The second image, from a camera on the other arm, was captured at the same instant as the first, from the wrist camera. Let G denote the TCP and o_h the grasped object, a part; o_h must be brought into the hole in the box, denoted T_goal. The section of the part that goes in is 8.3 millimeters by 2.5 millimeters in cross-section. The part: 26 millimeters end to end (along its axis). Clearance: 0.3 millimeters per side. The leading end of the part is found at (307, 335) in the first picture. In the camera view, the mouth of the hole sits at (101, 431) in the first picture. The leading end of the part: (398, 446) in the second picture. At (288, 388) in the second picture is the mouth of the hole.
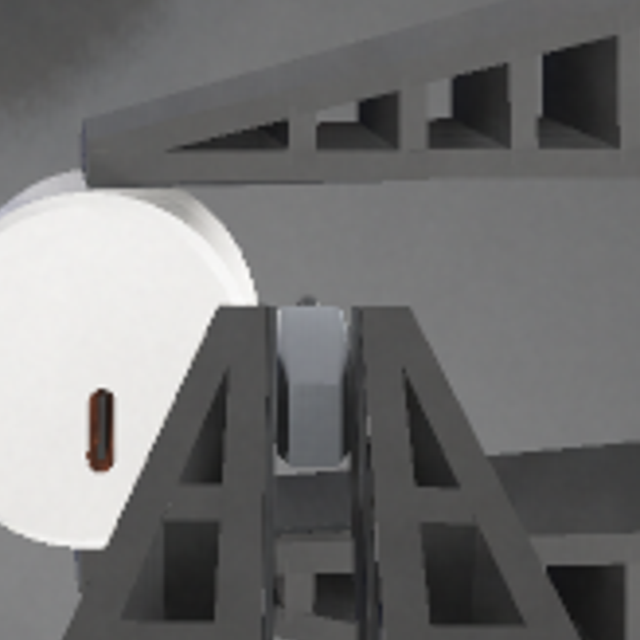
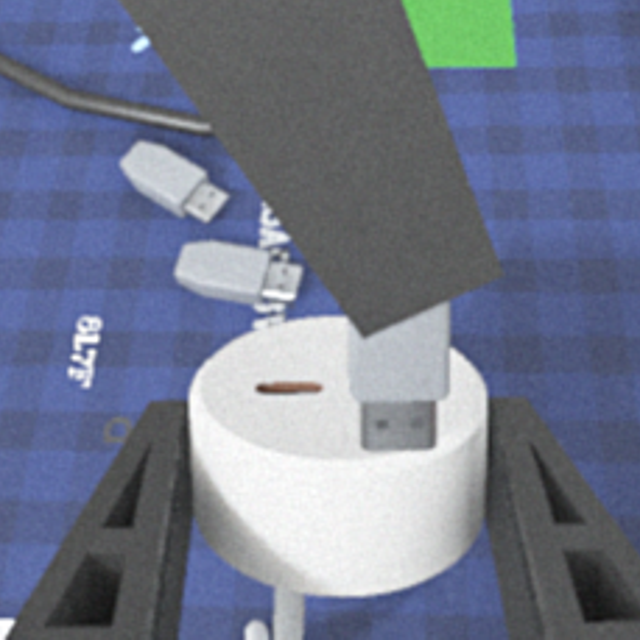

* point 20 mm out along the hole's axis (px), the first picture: (77, 504)
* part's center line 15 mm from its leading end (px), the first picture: (311, 382)
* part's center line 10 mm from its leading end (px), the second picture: (397, 358)
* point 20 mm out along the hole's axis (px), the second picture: (286, 239)
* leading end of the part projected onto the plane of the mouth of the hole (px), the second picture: (398, 497)
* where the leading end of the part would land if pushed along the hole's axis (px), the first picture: (307, 319)

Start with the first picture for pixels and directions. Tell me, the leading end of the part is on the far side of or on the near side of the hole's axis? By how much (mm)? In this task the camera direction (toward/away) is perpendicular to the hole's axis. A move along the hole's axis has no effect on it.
15 mm to the near side

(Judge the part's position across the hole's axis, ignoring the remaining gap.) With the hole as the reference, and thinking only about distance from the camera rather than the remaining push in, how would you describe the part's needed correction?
Further from the camera

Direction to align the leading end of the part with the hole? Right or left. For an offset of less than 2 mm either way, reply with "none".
left

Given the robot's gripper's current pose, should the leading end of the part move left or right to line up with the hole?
left
